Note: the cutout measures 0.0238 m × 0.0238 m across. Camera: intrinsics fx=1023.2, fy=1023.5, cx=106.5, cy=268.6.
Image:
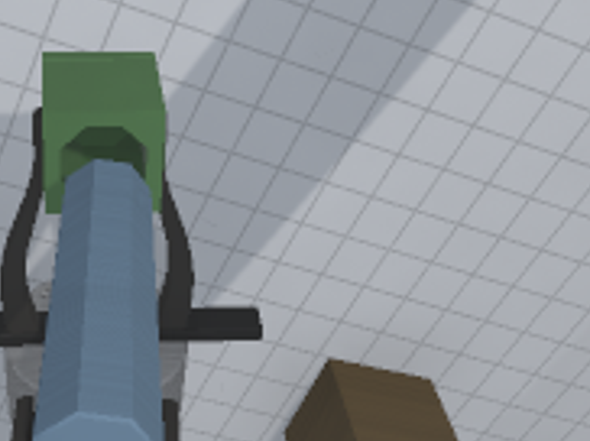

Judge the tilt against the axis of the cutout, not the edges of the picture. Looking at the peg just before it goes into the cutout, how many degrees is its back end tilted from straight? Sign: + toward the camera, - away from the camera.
+10°
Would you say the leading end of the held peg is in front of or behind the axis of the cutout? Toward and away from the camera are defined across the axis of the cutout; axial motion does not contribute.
behind
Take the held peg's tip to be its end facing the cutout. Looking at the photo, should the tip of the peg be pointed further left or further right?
It should be pointed further left.
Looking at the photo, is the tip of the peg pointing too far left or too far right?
It's pointing too far right.
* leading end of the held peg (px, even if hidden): (106, 199)
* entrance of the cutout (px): (103, 164)
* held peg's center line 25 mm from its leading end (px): (104, 242)
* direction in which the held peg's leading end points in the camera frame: [0.02, -0.48, 0.88]
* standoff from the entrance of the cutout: 13.4 mm
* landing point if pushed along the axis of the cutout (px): (103, 172)
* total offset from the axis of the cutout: 2.5 mm
